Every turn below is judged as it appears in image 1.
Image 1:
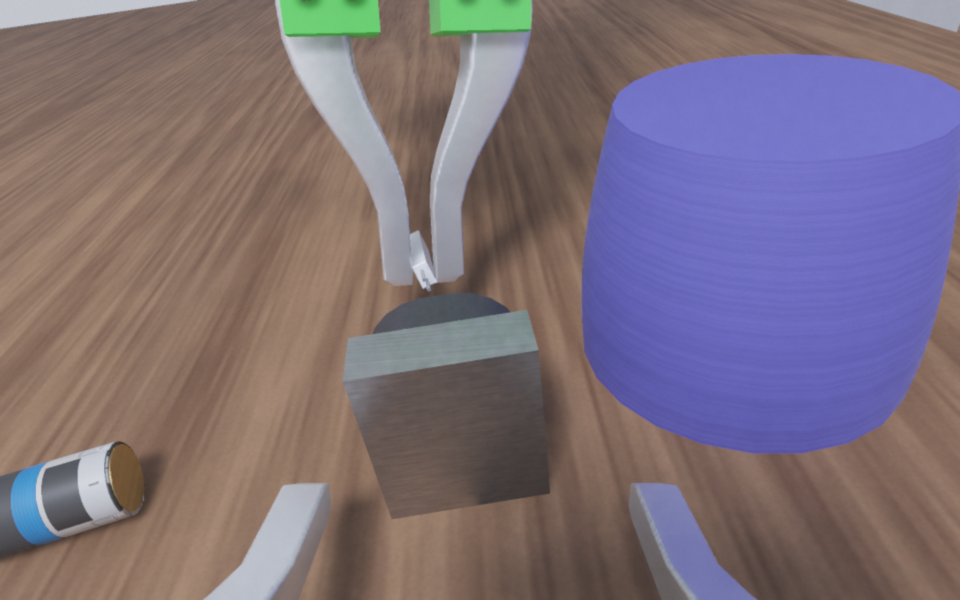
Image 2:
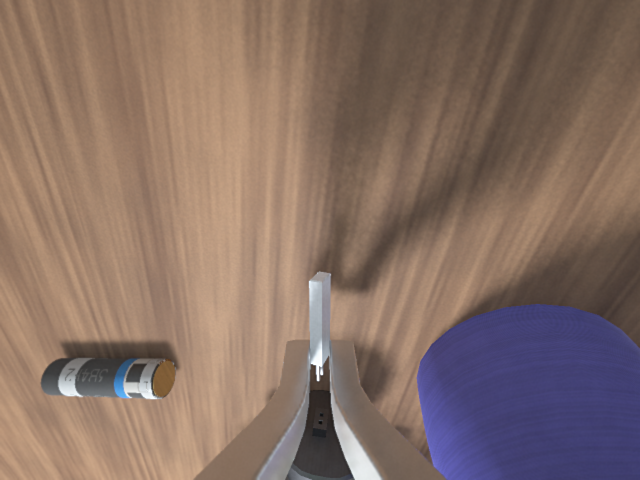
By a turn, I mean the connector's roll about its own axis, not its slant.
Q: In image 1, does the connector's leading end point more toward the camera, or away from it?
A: Toward

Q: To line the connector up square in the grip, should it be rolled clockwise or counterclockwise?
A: Clockwise
